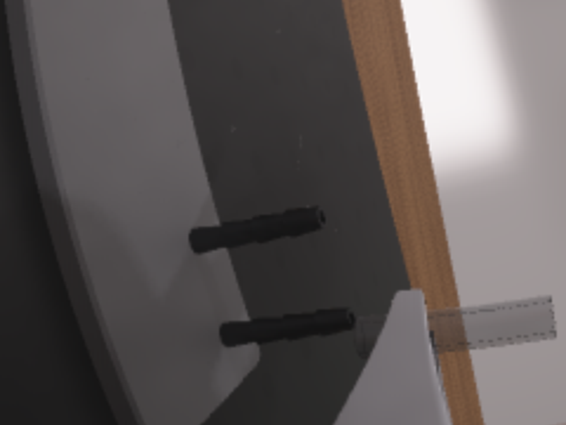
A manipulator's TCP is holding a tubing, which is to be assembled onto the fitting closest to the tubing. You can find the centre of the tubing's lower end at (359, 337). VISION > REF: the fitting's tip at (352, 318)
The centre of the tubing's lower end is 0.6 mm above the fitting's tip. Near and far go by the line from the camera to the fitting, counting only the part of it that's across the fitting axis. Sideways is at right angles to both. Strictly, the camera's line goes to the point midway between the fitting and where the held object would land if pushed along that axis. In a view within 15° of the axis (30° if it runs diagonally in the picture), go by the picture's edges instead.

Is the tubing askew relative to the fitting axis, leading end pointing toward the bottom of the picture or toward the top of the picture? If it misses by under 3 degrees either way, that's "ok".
Up
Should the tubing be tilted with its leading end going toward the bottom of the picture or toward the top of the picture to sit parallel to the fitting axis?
Down
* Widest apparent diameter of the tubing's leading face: 42 px
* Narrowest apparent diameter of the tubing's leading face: 11 px
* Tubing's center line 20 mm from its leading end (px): (458, 329)
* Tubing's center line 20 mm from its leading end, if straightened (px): (456, 321)
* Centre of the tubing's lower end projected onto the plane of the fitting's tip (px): (356, 338)
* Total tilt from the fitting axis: 6.6 degrees
